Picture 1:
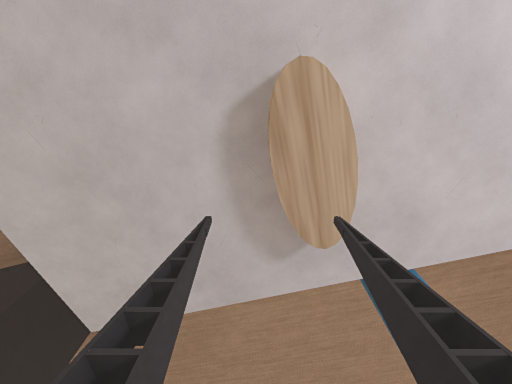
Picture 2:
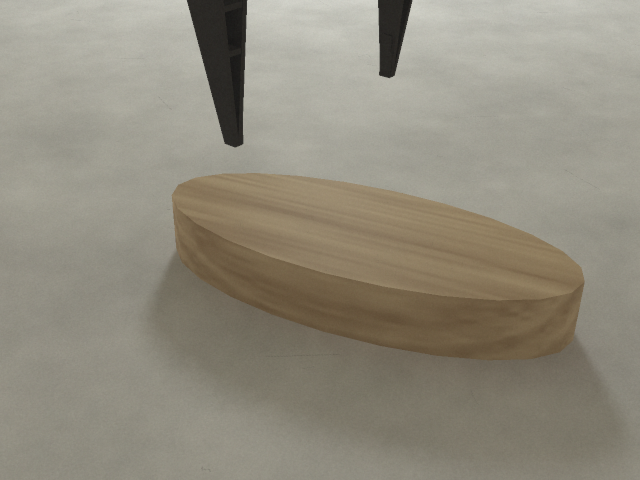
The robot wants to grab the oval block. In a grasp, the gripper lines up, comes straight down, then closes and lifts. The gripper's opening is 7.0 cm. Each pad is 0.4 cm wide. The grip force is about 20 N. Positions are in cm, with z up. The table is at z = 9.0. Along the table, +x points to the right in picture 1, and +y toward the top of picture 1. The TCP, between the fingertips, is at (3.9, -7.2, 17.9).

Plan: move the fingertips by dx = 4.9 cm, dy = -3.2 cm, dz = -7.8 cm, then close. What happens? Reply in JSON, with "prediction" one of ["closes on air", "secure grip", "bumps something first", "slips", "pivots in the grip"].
{"prediction": "secure grip"}

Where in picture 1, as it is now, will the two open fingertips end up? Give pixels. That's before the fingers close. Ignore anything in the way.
(281, 205) and (353, 205)

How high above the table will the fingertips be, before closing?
1.1 cm

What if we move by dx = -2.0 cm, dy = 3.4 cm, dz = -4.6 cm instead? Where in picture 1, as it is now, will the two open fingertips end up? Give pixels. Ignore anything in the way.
(191, 143) and (290, 143)
